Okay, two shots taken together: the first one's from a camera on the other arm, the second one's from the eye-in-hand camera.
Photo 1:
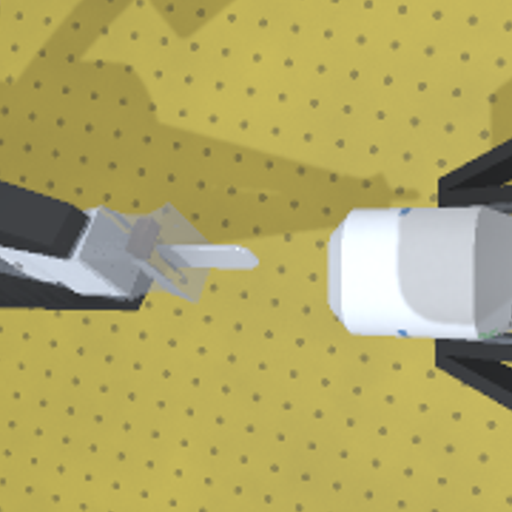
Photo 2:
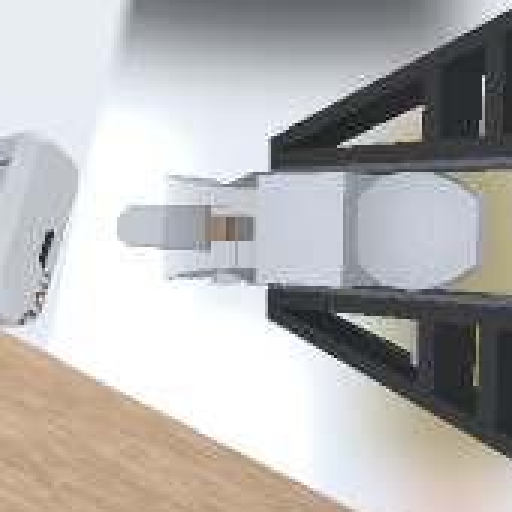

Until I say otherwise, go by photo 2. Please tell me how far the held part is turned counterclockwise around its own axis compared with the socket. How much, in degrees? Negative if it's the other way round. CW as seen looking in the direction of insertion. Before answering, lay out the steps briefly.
Across its leading end, its midline runs from (119,240) to (119,211)
Matched to the socket, that would run from (114,239) to (124,213)
So it's rolled about 28° counterclockwise
=> +28
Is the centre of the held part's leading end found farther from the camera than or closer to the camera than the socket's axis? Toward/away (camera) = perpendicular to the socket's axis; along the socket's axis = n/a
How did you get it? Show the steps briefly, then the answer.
Photo 2: leading end at (119,226), socket at (46,247)
Photo 1: leading end at (251,255), socket at (372,288)
Let g be the gap along the axis, d the offset away from photo 2's camera, and s the offset downward in photo 2
s ≈ -1.3 mm
In photo 2 it looks 9.5 mm out along the axis: 0.73 g + 0.69 d = 9.5
In photo 1 it looks -3.9 mm across the axis (down is positive): 0.84 d + 0.54 s = -3.9
Solving: g = 16.6 mm, d = -3.8 mm
=> closer
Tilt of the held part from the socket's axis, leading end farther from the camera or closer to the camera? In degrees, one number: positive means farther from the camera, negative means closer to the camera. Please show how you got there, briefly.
Leading end at (119,226)
30 mm back along its center line: (324,229)
If it were straight, that would be at (334,193)
The difference has a component of 12.2 px closer to the camera
At about 4.3 px/mm, that's 12.2 / 4.3 = 2.8 mm
Its back end leans asin(2.8 / 30) = 5° that way, so its leading end points farther from the camera
=> +5
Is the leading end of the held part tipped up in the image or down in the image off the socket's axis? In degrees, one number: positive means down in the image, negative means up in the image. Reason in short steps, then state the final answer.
Leading end at (119,226)
30 mm back along its center line: (324,229)
If it were straight, that would be at (334,193)
The difference has a component of 33.7 px down in the image
At about 9.43 px/mm, that's 33.7 / 9.43 = 3.6 mm
Its back end leans asin(3.6 / 30) = 7° that way, so its leading end points up in the image
=> -7
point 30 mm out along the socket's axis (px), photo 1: (158,284)
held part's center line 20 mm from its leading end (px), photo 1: (135,254)
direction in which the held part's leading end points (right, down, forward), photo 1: [0.85, 0.04, -0.53]
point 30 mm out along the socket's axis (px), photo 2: (225,221)
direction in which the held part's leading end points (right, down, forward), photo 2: [-0.74, -0.03, 0.68]
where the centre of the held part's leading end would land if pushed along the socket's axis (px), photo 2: (25,240)
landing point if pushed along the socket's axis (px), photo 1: (375,256)
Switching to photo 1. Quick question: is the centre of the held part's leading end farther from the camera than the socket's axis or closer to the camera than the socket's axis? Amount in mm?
1.0 mm farther
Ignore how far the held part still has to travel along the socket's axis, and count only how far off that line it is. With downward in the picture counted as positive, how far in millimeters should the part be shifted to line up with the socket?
+3.9 mm
